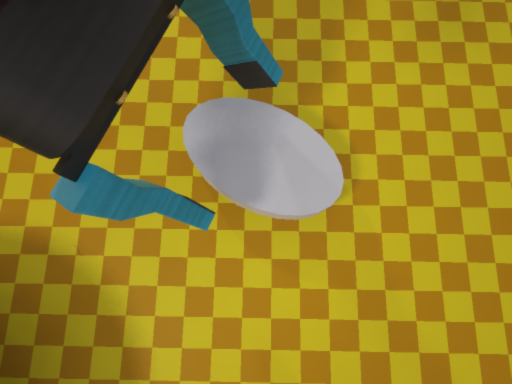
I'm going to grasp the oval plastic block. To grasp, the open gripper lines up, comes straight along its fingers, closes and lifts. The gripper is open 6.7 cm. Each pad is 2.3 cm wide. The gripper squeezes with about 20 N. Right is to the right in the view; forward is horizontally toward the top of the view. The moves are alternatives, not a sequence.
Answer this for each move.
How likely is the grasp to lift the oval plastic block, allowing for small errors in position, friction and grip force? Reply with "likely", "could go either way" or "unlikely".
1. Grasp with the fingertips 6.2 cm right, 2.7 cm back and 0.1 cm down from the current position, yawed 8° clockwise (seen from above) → unlikely
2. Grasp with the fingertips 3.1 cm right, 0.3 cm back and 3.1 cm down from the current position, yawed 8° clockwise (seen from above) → could go either way
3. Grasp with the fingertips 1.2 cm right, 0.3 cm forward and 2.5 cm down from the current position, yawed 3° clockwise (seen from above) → likely
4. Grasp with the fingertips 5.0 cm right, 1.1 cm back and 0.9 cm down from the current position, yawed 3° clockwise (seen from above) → unlikely
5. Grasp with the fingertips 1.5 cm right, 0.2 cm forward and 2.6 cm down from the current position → likely
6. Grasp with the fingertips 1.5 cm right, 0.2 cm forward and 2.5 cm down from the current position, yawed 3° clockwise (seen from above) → likely
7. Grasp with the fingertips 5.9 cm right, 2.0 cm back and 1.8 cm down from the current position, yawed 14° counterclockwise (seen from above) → unlikely
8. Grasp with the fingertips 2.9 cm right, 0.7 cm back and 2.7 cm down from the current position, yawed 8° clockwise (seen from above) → likely
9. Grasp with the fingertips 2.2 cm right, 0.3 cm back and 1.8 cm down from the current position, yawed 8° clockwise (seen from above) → likely
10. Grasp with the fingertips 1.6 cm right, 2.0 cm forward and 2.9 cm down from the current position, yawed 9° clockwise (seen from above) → unlikely
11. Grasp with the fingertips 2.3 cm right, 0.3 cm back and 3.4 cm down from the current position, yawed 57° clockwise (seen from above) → unlikely
